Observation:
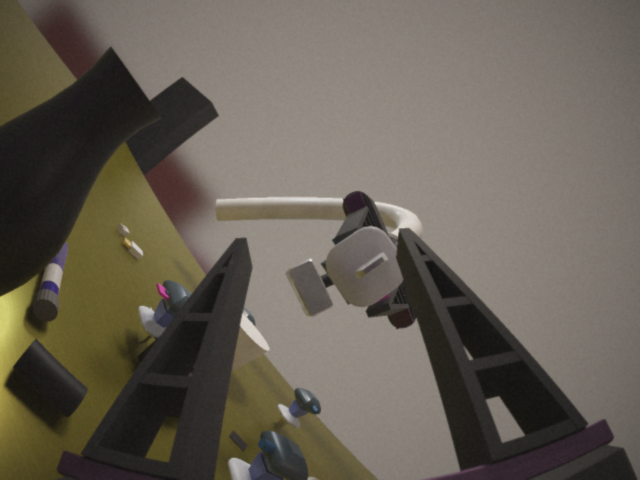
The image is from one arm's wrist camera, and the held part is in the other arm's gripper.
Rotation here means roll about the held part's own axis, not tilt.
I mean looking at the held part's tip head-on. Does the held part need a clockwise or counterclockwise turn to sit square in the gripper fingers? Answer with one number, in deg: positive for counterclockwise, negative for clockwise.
-11

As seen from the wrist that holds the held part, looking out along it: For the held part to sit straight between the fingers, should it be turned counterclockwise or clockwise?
counterclockwise

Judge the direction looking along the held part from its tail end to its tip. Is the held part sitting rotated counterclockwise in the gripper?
no

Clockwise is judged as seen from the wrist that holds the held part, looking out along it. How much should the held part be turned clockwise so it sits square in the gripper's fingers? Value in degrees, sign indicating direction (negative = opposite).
-11
